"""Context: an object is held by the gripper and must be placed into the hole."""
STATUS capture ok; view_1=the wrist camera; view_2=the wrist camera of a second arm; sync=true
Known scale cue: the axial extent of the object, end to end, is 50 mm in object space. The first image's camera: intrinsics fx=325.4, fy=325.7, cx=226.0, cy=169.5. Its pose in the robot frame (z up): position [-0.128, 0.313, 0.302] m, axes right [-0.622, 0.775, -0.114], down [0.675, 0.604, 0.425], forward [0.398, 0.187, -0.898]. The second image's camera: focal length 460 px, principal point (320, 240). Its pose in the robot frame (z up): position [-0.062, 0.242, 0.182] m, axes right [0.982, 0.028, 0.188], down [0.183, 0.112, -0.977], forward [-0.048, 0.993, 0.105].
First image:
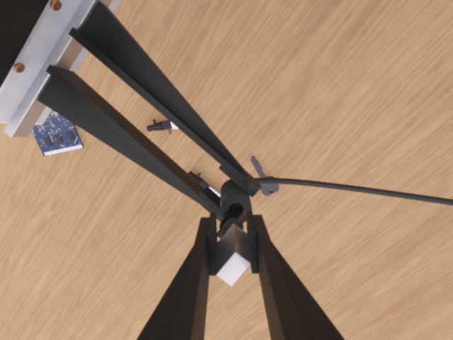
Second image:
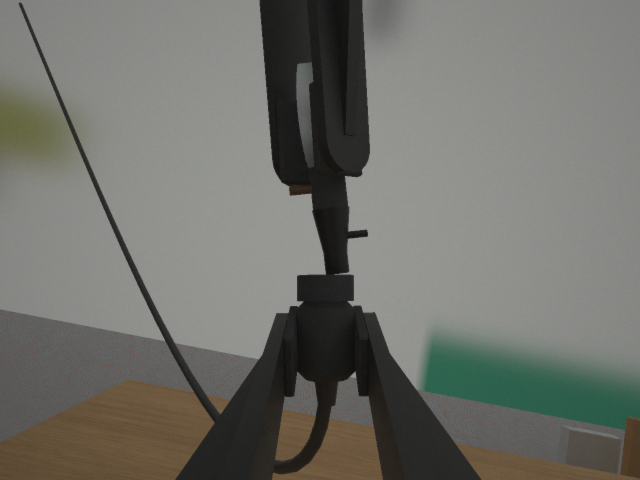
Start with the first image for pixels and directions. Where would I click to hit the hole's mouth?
(236, 210)

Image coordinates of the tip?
(230, 215)

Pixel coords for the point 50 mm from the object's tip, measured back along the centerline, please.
(233, 269)

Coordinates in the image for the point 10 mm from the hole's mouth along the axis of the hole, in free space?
(237, 220)

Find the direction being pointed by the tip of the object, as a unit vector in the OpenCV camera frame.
[0.00, -0.16, 0.99]

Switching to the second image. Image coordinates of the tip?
(337, 273)

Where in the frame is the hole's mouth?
(325, 275)

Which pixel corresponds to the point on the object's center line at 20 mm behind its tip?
(328, 190)

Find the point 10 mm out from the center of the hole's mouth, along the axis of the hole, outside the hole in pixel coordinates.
(324, 234)

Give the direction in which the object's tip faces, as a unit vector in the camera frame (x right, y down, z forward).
[0.11, 0.99, -0.02]

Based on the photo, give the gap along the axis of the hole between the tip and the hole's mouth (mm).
0.5 mm

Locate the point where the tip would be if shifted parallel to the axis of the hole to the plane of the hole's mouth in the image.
(337, 275)

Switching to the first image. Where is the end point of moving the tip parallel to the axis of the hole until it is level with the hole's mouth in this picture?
(230, 214)

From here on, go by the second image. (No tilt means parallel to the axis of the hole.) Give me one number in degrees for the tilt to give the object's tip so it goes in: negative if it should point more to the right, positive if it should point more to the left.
+5.5°

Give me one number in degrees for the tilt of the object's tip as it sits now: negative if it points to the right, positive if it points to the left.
-5.5°

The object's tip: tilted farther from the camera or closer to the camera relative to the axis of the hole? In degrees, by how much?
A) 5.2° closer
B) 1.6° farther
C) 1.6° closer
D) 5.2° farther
D

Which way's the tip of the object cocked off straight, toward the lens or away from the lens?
Away

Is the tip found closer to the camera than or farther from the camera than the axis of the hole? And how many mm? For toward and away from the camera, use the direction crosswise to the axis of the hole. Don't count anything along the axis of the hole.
closer, 0.4 mm

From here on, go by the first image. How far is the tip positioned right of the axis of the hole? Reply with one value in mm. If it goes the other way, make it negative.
-2.3
